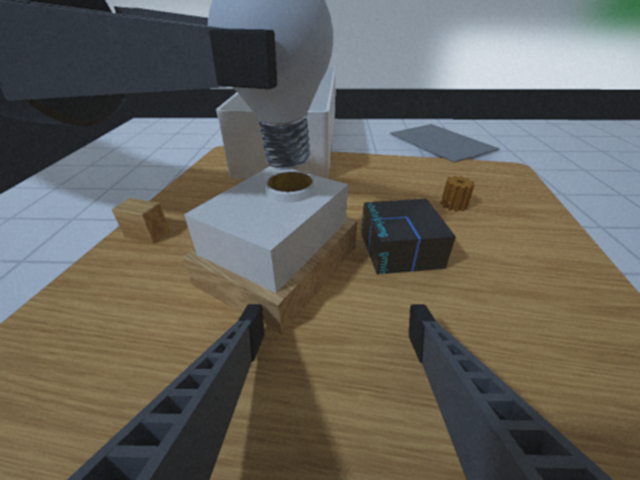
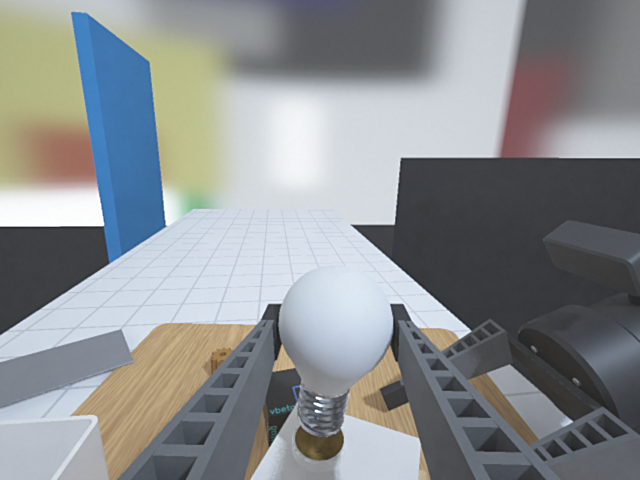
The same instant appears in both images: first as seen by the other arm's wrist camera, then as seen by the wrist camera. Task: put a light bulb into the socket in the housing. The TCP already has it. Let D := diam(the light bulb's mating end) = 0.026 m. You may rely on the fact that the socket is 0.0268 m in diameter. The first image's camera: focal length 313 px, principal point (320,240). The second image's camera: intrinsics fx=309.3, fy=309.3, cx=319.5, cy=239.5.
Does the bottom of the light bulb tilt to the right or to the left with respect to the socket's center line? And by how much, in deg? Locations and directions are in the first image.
3° right
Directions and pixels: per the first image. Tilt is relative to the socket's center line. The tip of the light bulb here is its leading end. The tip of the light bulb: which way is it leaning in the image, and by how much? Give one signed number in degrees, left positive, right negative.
-3°
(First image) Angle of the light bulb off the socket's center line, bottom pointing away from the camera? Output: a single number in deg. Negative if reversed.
5
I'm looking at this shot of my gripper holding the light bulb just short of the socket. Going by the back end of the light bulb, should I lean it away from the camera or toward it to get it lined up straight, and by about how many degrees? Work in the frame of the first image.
Away from the camera, 5°
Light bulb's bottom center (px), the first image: (288,159)
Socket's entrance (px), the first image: (290,181)
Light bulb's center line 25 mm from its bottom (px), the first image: (282,115)
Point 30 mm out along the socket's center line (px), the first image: (286,130)
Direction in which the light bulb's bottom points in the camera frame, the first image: [0.06, 0.74, 0.67]
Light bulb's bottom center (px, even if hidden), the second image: (320,416)
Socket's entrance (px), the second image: (319,437)
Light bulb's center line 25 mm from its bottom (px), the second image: (326,378)
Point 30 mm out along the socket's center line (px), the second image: (321,391)
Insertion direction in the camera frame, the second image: [-0.03, 0.97, 0.25]
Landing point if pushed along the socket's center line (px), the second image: (319,437)
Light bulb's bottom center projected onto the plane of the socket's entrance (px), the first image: (290,181)
